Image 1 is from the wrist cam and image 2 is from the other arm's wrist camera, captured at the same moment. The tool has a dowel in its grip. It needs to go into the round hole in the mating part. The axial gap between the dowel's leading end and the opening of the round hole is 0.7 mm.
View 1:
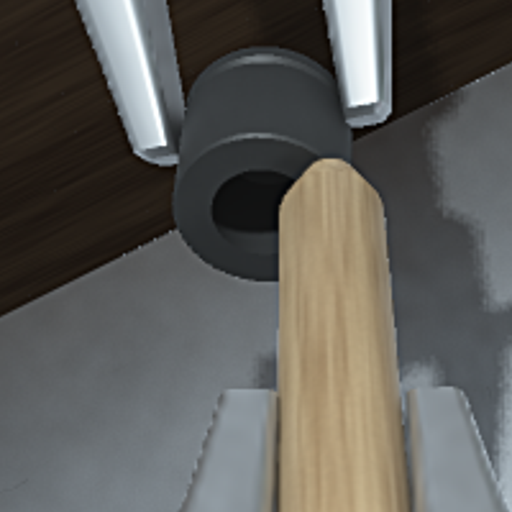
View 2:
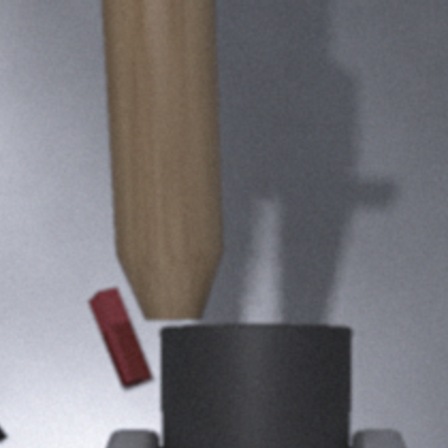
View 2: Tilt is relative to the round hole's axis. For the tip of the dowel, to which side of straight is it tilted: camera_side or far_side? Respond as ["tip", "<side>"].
["tip", "far_side"]
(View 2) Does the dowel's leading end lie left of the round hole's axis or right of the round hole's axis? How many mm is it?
Left, 10.7 mm
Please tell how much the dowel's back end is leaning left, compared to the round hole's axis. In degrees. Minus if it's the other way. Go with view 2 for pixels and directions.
2
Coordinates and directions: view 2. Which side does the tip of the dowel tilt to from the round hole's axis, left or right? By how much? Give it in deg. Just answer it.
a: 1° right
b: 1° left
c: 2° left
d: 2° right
d
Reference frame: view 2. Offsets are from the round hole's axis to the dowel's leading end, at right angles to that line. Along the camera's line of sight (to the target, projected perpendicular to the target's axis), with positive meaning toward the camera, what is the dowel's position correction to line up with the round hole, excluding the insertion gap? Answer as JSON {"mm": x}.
{"mm": -3.1}
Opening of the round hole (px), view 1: [263, 213]
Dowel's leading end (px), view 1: [330, 181]
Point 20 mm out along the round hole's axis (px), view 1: [257, 308]
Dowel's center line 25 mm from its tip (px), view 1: [335, 297]
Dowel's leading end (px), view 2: [173, 320]
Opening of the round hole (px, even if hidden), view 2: [256, 327]
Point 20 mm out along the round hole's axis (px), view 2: [256, 168]
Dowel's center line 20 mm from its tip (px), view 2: [165, 156]
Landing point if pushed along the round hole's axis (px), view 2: [173, 326]
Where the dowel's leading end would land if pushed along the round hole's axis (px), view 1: [330, 178]
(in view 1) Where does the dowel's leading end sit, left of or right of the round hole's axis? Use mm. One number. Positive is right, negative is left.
9.2
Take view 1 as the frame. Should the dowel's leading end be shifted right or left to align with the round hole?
Left
